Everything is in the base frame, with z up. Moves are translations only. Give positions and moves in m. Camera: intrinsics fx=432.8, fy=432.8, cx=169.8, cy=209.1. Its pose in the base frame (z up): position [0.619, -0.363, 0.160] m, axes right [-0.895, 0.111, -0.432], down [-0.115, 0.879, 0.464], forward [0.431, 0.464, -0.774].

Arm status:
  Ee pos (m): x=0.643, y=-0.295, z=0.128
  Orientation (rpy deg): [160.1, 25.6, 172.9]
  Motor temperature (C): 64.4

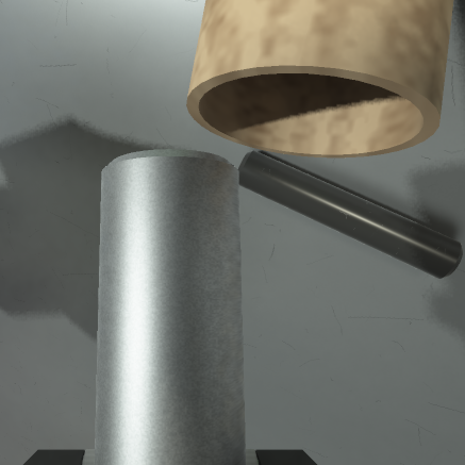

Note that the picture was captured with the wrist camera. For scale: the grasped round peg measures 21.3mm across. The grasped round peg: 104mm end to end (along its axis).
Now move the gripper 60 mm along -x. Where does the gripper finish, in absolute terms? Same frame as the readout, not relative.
x=0.583, y=-0.295, z=0.128
